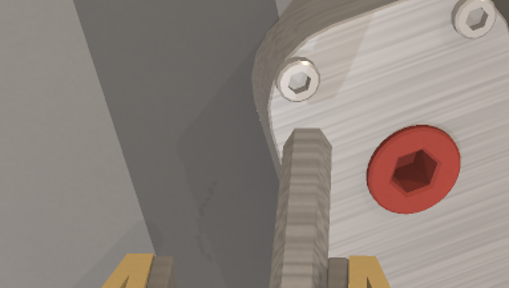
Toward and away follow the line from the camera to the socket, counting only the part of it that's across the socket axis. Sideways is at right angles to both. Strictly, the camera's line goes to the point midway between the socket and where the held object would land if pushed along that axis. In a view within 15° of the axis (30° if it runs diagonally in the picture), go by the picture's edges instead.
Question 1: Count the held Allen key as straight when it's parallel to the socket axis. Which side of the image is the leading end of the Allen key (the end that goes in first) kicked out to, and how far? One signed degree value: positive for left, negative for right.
-17.4°
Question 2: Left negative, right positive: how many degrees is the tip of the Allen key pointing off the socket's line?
17.4°
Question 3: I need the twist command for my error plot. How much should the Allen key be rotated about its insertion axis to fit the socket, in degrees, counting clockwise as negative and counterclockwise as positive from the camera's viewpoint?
12.6°
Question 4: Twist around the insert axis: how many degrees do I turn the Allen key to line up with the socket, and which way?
12.6°, counterclockwise
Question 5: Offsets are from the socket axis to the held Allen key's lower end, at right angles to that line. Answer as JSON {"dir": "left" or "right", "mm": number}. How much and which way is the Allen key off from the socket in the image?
{"dir": "left", "mm": 10.3}
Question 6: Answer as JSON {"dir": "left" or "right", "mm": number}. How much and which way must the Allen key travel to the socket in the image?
{"dir": "right", "mm": 10.3}
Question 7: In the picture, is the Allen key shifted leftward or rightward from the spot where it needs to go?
It's shifted leftward.
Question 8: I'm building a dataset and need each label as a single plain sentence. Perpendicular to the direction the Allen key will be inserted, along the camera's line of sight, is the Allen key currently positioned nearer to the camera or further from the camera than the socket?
It is positioned nearer to the camera.
